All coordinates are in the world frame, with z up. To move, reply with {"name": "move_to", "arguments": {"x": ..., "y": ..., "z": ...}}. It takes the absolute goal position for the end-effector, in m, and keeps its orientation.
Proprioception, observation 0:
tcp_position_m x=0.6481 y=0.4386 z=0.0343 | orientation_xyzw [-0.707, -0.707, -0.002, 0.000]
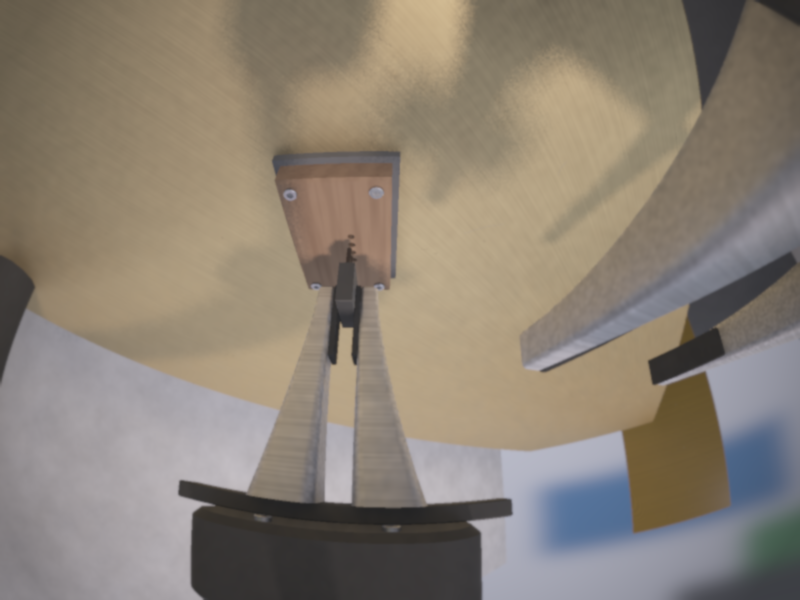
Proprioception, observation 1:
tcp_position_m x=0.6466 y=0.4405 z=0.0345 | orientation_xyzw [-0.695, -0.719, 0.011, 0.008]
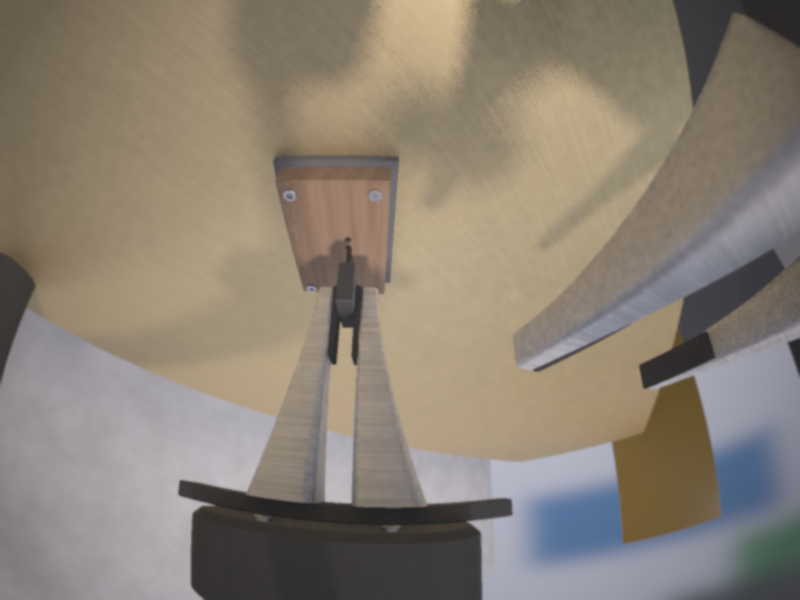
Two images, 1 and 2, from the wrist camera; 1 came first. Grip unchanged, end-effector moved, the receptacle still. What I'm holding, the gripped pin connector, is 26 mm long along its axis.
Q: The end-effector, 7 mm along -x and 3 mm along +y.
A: {"name": "move_to", "arguments": {"x": 0.6396, "y": 0.4435, "z": 0.0345}}
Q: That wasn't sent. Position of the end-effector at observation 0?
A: x=0.6481 y=0.4386 z=0.0343
